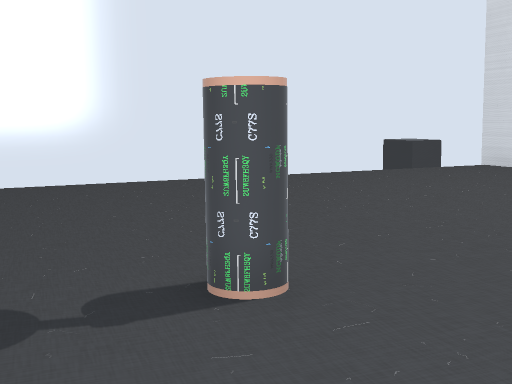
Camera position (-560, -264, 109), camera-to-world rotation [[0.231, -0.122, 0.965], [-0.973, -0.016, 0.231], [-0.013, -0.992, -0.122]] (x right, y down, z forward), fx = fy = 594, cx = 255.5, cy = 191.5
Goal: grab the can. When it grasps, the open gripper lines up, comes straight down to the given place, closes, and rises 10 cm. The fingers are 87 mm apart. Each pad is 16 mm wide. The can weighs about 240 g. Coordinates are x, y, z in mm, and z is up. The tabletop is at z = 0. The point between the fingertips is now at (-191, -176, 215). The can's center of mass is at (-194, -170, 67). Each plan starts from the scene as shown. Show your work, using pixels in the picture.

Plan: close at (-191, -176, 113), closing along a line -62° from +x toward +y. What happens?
Open fingertips: (188, 113) and (321, 112)
Their height above the table: 113 mm
Way in: clear.
The fingers overlap it by 21 mm from their tips.
Width at the pads: 53 mm
Once gripped, the pads press on it head-on.
Weight: about 240 g
Center of mass: (246, 185), 1 mm horizontally from the middle of where it's gripped
The pads can hold that.
Answer: It's held firmly, and lifts cleanly.

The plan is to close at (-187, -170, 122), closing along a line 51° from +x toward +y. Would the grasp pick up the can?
Open fingertips: (211, 101) and (294, 96)
Their height above the table: 122 mm
Way in: clear.
The fingers overlap it by 12 mm from their tips.
Width at the pads: 52 mm
Once gripped, the pads press on it head-on.
Weight: about 240 g
Center of mass: (246, 185), 6 mm horizontally from the middle of where it's gripped
The pads can hold that.
Answer: Yes
